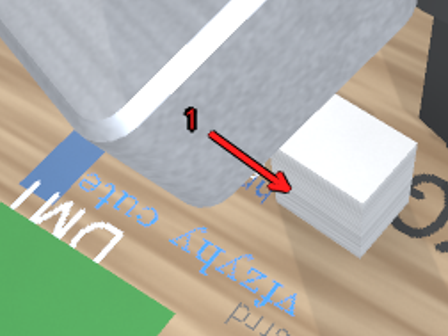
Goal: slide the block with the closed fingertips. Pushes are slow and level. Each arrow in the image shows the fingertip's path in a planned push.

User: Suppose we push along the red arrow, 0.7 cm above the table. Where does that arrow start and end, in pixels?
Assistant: From (212, 134) to (286, 188)

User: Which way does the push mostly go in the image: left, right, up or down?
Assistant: right

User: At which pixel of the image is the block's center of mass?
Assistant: (342, 174)

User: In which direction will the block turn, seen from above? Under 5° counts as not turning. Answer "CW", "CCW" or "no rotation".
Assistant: CCW
